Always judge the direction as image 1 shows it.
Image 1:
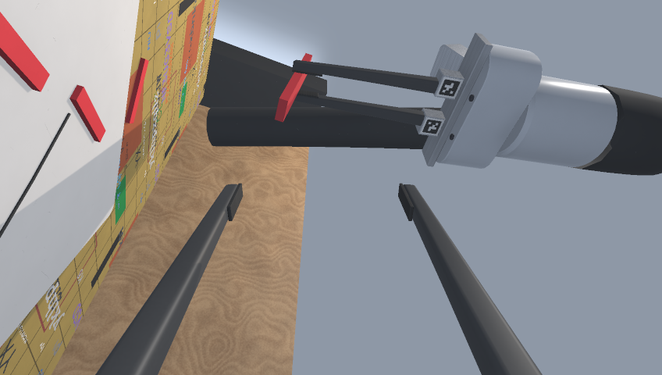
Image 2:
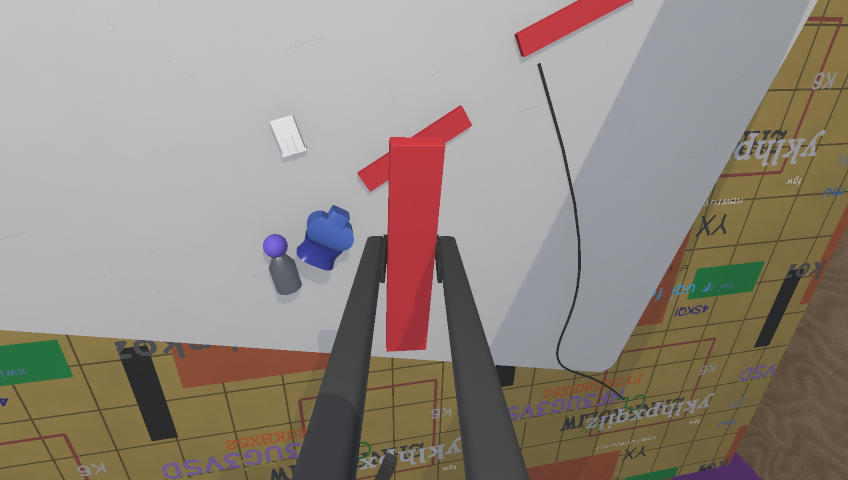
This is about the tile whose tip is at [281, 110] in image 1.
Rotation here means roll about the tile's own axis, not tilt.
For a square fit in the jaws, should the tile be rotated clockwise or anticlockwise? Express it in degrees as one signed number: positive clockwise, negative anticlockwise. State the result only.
-6
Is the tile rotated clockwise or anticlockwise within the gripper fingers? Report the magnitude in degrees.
clockwise, 6 degrees
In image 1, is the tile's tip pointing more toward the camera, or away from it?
toward
